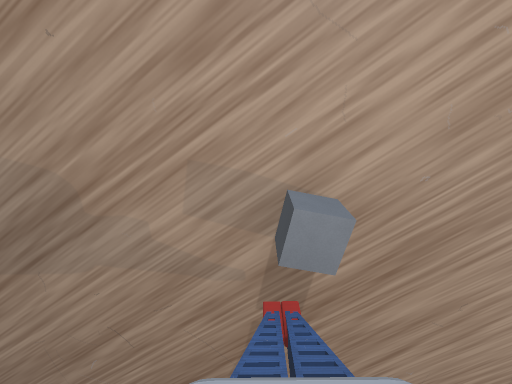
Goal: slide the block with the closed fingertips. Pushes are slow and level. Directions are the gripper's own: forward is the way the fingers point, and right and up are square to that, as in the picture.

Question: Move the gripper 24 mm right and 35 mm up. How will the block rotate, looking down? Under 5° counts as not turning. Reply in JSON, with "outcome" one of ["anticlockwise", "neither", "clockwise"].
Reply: {"outcome": "anticlockwise"}

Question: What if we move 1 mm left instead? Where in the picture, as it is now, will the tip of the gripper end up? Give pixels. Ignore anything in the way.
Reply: (279, 305)
